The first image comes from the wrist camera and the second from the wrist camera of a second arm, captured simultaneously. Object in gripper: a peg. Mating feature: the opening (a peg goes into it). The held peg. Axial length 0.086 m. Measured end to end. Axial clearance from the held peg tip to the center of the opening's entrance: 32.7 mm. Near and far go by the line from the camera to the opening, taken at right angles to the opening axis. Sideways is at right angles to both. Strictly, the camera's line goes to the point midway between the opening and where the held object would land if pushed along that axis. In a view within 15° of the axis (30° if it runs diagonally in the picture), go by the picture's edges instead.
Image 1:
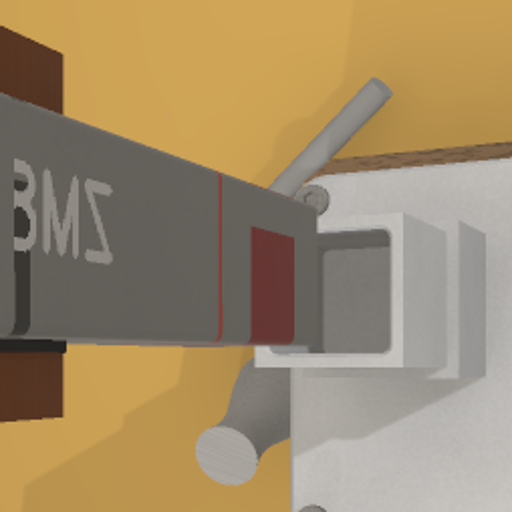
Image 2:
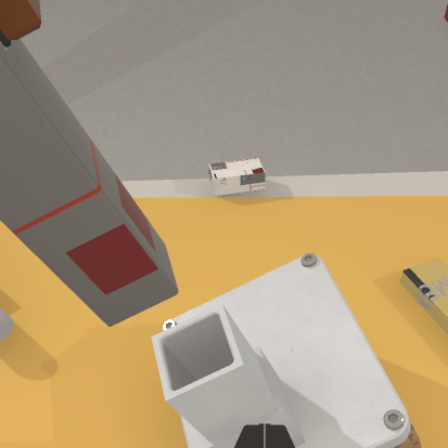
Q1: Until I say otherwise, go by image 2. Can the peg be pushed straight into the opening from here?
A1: Yes. It's lined up and straight, so push it straight in.

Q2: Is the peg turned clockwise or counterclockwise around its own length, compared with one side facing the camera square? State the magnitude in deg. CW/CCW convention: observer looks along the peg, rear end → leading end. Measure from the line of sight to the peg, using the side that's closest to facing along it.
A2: Clockwise, 19 deg

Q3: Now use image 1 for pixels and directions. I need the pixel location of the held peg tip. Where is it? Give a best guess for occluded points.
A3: (250, 278)

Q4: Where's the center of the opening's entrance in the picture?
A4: (326, 292)

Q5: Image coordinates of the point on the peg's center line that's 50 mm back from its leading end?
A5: (62, 246)

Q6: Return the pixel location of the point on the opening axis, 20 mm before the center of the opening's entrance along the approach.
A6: (283, 285)

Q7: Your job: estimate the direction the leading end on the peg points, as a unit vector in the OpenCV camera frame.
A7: [0.54, 0.00, 0.84]

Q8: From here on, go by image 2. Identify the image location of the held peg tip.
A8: (137, 283)

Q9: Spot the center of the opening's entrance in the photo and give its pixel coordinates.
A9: (194, 349)

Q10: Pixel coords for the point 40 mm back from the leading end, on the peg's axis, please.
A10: (28, 153)

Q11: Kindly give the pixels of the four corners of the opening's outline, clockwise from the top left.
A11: (158, 339), (217, 311), (234, 361), (171, 391)

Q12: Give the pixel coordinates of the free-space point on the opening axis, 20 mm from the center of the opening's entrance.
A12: (162, 311)

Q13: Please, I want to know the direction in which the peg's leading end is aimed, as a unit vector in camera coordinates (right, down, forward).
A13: [0.32, 0.54, 0.78]

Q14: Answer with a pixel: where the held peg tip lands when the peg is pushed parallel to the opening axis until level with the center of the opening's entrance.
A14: (194, 351)

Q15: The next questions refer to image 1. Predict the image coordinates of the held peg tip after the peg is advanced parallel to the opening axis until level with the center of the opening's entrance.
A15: (324, 291)

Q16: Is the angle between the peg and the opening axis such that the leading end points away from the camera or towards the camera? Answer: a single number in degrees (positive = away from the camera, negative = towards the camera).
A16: 0

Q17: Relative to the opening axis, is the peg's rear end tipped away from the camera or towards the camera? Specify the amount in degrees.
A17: 0 deg
